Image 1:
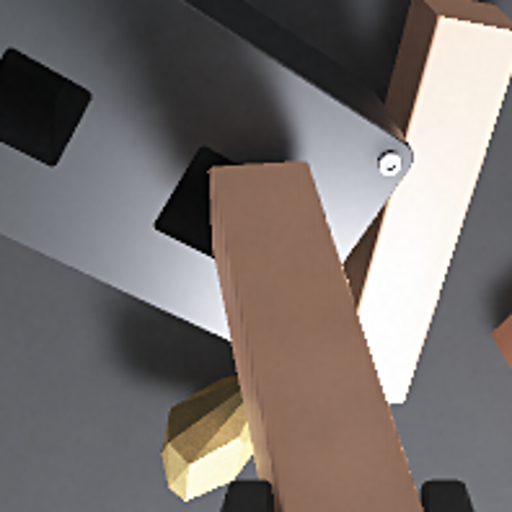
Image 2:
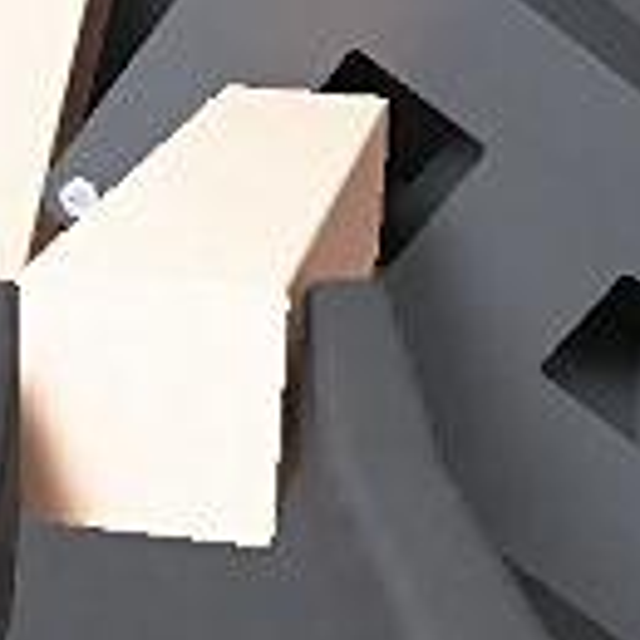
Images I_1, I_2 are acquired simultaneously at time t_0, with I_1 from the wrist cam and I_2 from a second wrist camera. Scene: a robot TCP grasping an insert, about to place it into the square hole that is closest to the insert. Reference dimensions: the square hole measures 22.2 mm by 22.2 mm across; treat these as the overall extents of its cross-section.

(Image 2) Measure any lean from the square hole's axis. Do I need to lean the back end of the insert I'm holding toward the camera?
No.
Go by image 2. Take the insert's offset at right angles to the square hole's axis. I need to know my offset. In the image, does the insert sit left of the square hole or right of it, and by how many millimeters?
Left of it, 7.8 mm
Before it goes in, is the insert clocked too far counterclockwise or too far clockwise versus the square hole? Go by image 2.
counterclockwise
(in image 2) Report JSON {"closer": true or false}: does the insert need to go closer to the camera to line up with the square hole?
{"closer": true}
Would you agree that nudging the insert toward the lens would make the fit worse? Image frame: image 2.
No
